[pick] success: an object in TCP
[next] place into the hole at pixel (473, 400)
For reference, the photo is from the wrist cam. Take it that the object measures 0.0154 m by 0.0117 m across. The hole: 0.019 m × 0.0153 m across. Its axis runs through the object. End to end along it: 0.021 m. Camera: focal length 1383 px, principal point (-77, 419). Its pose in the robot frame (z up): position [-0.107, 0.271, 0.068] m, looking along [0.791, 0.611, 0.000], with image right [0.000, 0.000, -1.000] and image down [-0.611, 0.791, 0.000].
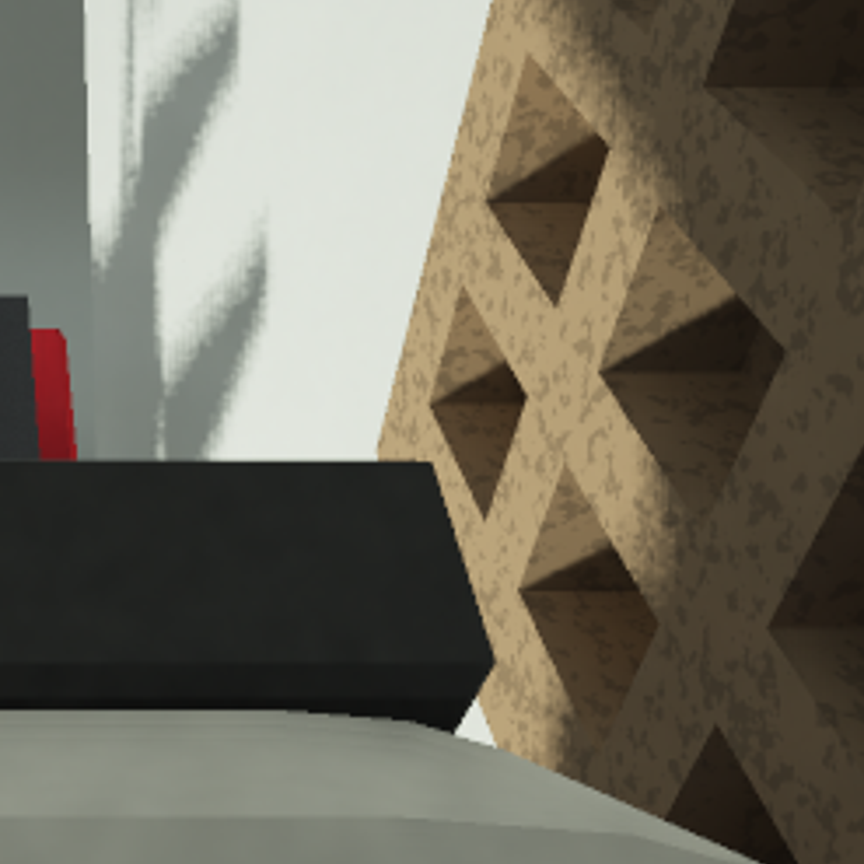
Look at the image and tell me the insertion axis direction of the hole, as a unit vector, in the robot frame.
[0.00, 0.00, -1.00]
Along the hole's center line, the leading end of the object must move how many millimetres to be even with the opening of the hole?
42.3 mm
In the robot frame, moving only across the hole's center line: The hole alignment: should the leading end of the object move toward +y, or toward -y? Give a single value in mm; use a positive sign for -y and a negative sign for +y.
-9.1
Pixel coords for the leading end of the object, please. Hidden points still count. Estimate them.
(66, 440)
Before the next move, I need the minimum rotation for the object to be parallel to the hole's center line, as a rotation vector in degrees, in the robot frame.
[0, 0, 0]
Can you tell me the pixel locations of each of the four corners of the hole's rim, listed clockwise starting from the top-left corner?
(462, 283), (527, 395), (485, 522), (428, 404)
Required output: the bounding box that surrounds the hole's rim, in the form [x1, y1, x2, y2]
[428, 283, 527, 522]
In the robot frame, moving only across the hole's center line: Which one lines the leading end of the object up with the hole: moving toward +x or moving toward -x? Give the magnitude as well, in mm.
+x, 17.9 mm
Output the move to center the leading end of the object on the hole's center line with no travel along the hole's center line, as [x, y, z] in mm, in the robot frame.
[17.9, 9.1, 0.0]
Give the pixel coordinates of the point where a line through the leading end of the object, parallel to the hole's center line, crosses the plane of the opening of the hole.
(566, 440)
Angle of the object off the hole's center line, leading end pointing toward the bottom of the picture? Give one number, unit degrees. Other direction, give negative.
0
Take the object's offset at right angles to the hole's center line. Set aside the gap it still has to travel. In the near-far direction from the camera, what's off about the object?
It's too near the camera.
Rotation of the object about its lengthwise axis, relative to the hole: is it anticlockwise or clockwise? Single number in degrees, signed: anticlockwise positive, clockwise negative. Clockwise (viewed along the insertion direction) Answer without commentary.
-11
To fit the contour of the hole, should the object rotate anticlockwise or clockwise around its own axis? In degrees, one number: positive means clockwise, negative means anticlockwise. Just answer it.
-11
